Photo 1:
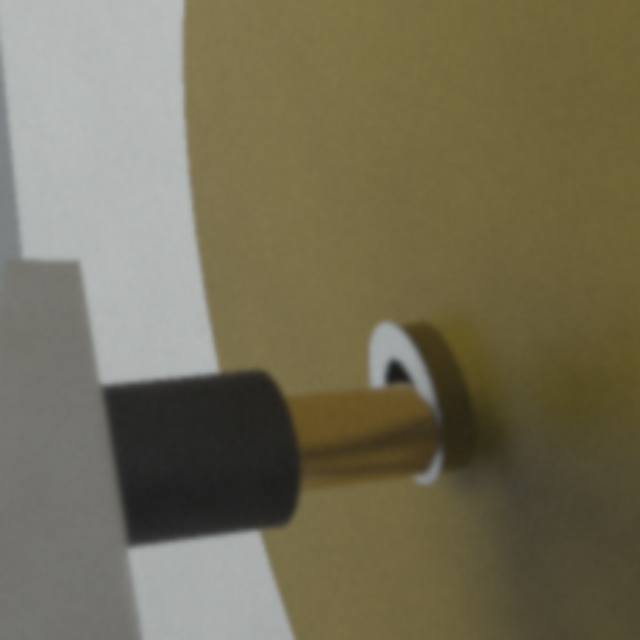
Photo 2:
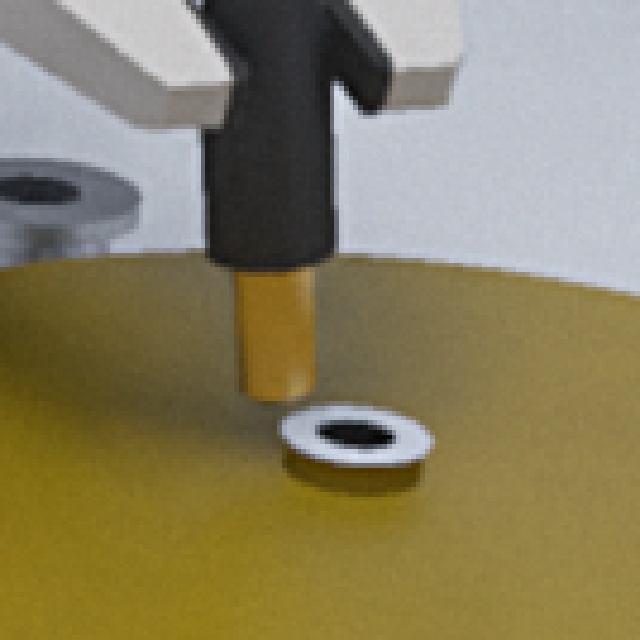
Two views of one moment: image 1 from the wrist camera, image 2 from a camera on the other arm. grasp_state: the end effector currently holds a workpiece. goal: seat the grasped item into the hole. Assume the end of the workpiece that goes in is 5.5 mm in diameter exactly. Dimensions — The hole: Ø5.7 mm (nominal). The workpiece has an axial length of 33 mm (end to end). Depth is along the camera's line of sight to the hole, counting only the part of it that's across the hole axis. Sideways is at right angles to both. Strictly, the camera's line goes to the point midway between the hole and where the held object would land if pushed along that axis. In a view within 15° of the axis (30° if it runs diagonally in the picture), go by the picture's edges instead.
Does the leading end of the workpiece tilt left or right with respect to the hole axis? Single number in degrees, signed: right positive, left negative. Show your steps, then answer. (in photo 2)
Leading end at (277, 394)
20 mm back along its center line: (266, 123)
If it were straight, that would be at (306, 117)
The difference has a component of 38.2 px left
At about 14.95 px/mm, that's 38.2 / 14.95 = 2.6 mm
Its rear end leans asin(2.6 / 20) = 7° that way, so its leading end points right
So: 7

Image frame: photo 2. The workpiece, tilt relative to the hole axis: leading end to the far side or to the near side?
far side

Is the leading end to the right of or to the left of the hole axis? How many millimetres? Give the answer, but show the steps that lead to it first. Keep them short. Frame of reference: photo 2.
Leading end at (277, 394), hole at (356, 435)
Gap along the axis ≈ 1.6 mm
Pushed straight in, it lands at (275, 415)
Its miss has a component of 82.3 px left
Scale that way ≈ 14.5 px/mm
Offset = 82.3 / 14.5 = 5.7 mm
So: 5.7 mm left

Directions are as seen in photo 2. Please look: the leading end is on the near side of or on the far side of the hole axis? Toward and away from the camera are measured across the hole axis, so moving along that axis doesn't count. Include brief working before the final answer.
Photo 2: leading end at (277, 394), hole at (356, 435)
Photo 1: leading end at (424, 428), hole at (404, 401)
Let g be the gap along the axis, d the offset away from photo 2's camera, and s the offset to the right in photo 2
s ≈ -5.7 mm
In photo 2 it looks 2.3 mm out along the axis: 0.93 g + 0.37 d = 2.3
In photo 1 it looks 1.7 mm across the axis (down is positive): 1.0 d + 0.08 s = 1.7
Solving: g = 1.6 mm, d = 2.2 mm
So: far side
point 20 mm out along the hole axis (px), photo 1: (122, 462)
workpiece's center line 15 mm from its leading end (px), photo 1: (207, 453)
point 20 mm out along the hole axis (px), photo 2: (387, 157)
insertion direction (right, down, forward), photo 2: [-0.05, 0.89, 0.45]
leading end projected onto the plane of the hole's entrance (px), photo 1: (446, 423)
